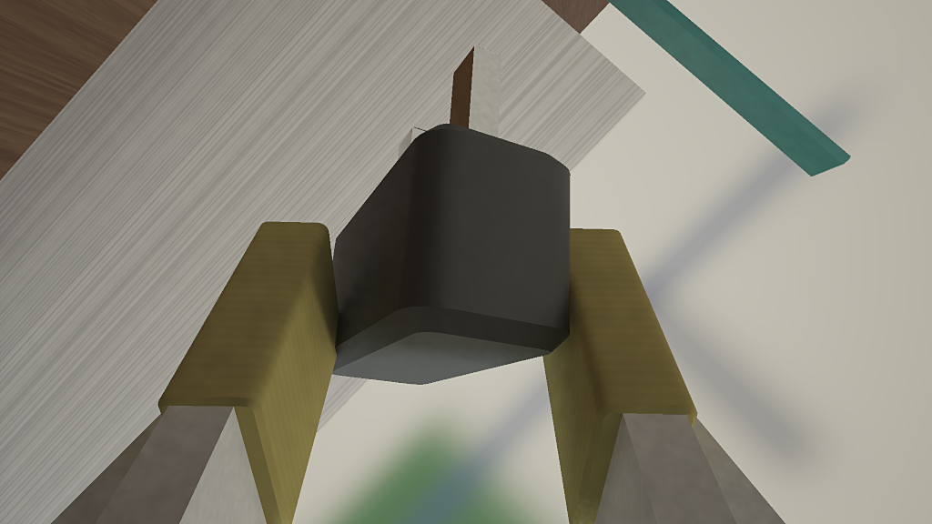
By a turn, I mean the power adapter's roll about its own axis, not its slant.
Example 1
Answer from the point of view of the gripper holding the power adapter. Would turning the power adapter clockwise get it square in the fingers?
No
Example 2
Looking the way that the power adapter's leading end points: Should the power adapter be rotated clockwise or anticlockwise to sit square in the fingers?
Anticlockwise
